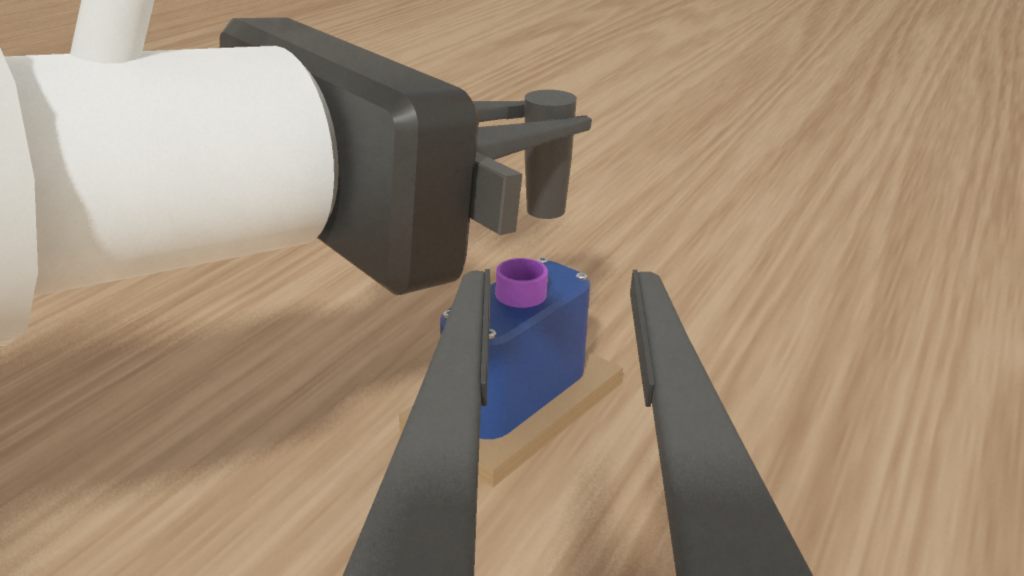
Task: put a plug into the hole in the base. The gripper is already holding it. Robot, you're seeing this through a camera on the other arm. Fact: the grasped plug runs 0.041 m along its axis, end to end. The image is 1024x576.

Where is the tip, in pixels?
(546, 210)
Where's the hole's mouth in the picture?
(521, 269)
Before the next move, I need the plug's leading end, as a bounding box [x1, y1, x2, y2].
[526, 202, 565, 219]
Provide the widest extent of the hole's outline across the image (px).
44 px
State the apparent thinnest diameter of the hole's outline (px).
21 px
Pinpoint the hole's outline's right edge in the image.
(544, 270)
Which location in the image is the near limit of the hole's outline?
(521, 280)
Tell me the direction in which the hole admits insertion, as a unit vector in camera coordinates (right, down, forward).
[-0.02, 0.86, 0.50]
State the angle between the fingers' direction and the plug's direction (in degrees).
83 degrees
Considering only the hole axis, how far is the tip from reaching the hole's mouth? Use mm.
26.4 mm
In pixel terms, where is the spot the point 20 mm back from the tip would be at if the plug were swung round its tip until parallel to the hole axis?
(548, 157)
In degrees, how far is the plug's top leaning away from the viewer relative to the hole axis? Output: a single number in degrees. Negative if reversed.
0
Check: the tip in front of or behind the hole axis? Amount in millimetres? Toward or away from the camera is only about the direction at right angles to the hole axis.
In front, 4.0 mm
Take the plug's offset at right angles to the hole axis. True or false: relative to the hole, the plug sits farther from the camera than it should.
False
